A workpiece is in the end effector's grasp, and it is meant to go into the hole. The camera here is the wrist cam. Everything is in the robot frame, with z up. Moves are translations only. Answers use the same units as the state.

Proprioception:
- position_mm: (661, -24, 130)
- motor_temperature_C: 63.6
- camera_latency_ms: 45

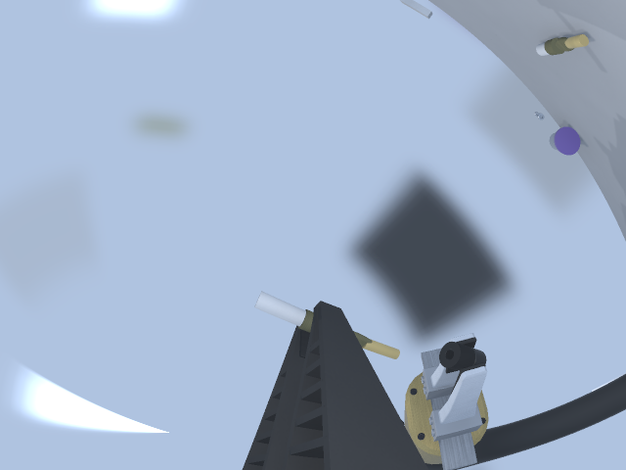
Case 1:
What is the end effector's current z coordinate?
130
